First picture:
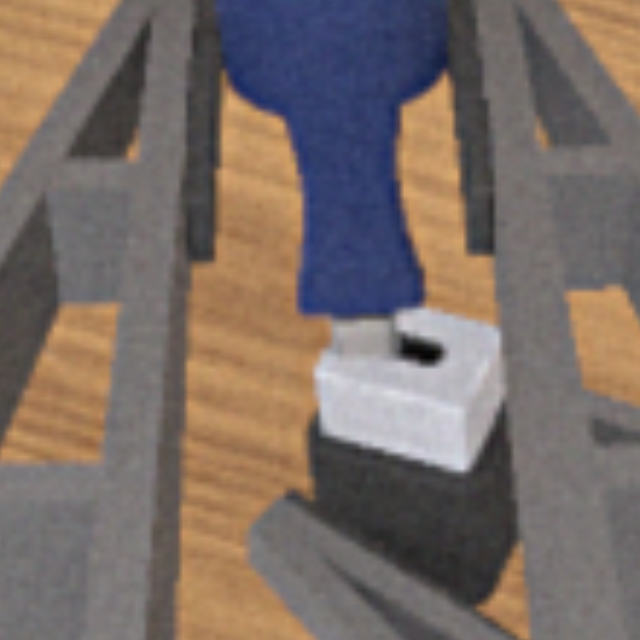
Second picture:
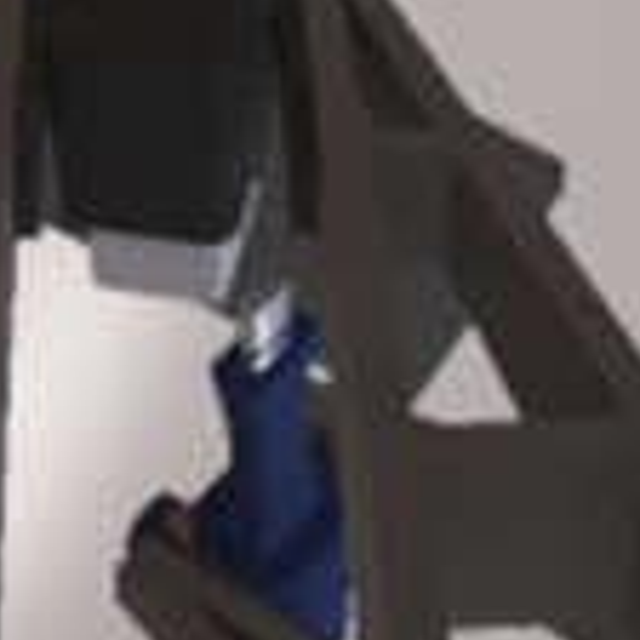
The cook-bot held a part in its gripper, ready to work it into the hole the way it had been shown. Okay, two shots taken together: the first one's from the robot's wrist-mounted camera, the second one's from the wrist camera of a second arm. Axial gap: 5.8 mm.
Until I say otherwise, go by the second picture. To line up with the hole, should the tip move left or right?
left

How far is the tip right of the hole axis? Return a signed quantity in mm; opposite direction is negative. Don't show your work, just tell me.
6

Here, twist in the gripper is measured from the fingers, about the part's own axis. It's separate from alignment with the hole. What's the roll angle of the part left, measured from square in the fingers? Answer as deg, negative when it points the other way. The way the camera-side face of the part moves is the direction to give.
0

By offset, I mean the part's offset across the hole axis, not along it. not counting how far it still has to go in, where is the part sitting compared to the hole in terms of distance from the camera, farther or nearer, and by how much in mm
nearer, 1 mm

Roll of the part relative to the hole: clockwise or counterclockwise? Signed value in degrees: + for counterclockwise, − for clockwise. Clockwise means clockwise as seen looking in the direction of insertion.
25
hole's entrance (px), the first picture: [410, 348]
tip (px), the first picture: [367, 348]
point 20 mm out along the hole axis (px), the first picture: [394, 156]
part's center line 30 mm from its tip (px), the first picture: [334, 31]
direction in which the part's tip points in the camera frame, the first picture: [0.06, 0.76, 0.64]
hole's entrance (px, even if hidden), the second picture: [176, 235]
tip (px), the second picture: [262, 294]
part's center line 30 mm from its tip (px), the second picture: [270, 531]
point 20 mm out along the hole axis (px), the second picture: [189, 410]
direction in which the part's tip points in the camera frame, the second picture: [-0.03, -0.74, -0.67]
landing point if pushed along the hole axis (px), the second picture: [260, 240]
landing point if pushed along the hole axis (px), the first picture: [372, 400]

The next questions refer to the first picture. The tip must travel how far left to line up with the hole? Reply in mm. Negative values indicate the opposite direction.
-3

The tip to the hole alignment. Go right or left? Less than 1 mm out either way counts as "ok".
right
